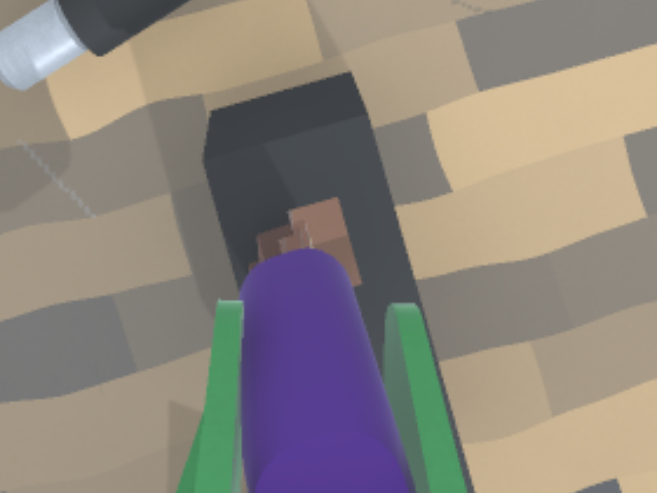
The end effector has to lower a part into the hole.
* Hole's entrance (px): [324, 247]
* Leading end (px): [293, 268]
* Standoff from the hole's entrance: 0.0006 m
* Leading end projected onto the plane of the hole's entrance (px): [293, 266]
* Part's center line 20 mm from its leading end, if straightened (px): [300, 355]
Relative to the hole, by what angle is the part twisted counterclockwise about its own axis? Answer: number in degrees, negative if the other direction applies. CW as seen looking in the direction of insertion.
2
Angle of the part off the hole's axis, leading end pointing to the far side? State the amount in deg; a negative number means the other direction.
3
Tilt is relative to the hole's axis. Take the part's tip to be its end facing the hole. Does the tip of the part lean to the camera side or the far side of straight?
It leans to the far side, by 3°.
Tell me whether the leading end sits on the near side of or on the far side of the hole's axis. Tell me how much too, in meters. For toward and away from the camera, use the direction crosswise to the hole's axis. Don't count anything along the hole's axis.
Far side, 0.0020 m
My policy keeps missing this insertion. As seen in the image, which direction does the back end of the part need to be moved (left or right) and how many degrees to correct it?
Left, 2 degrees
